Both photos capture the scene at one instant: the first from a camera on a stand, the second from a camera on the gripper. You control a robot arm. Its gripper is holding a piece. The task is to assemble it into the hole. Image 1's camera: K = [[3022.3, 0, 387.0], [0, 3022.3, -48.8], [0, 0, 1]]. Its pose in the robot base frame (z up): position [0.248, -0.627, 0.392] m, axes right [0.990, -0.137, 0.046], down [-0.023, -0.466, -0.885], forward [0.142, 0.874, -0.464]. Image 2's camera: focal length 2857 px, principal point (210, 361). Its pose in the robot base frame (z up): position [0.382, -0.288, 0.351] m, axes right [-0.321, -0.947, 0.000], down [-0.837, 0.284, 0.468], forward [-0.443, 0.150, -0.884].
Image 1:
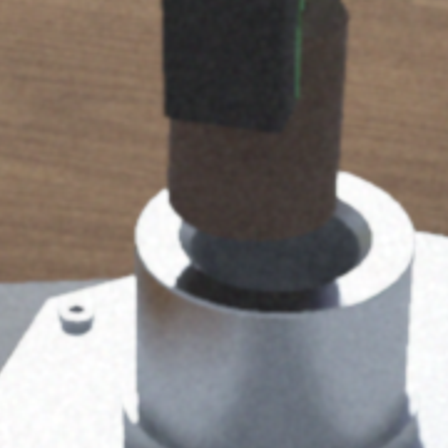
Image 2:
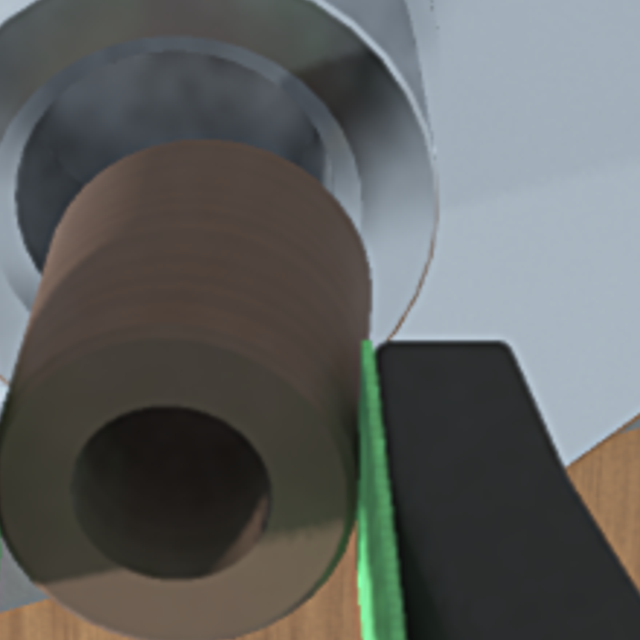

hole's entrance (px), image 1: (275, 235)
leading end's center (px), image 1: (251, 199)
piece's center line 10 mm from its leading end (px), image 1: (255, 137)
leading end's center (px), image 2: (208, 289)
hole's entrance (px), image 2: (174, 211)
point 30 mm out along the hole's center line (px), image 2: (169, 395)
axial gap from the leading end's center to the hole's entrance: 7.3 mm
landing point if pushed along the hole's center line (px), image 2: (208, 248)
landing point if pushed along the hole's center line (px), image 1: (250, 241)

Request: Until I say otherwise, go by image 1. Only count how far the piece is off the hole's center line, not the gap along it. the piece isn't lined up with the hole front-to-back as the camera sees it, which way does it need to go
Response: back, away from the camera

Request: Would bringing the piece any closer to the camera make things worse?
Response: Yes

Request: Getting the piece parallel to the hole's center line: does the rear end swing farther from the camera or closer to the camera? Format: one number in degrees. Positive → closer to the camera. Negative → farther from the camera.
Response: 5

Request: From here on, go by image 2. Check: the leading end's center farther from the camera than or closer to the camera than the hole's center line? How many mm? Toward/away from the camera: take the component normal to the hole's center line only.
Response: 3.1 mm farther

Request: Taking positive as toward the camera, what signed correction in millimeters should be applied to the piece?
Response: +3.1 mm
